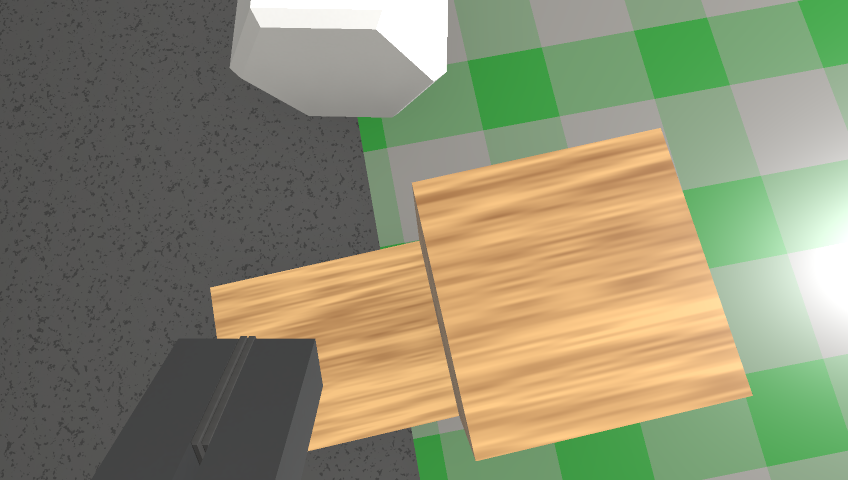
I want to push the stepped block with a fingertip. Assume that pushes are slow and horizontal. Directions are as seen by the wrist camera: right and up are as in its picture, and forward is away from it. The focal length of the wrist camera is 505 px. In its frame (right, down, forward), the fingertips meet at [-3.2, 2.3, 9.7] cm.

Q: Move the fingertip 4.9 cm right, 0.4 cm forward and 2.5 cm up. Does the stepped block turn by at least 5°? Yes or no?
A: Yes

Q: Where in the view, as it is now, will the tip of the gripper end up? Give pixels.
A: [507, 229]
